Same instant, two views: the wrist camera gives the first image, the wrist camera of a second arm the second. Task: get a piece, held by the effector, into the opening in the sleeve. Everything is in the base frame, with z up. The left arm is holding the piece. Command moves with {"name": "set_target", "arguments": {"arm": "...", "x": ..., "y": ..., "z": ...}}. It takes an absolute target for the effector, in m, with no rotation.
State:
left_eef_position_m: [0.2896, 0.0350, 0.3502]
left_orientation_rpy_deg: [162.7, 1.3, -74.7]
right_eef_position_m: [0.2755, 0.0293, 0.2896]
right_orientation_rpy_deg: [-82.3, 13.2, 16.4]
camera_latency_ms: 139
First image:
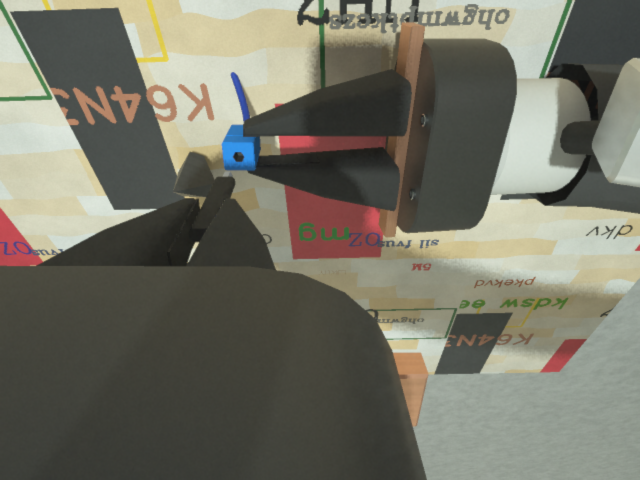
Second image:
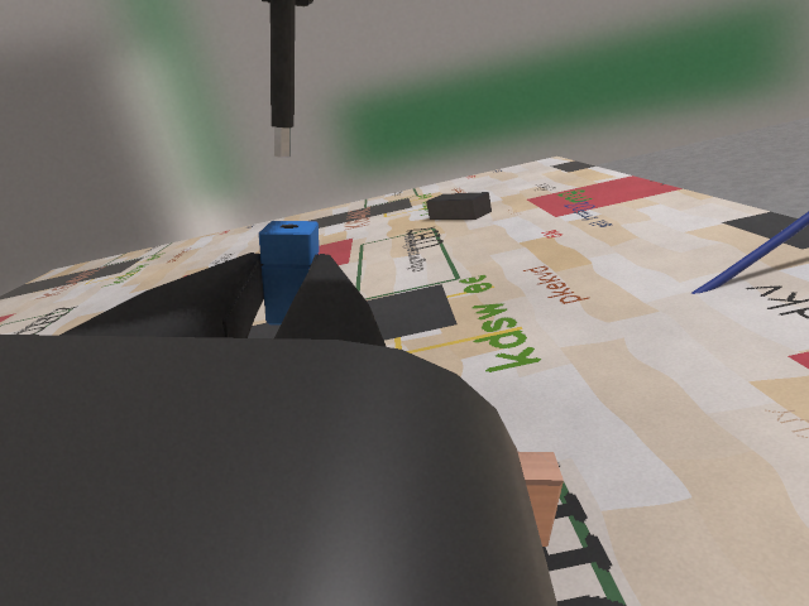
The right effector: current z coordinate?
0.2896
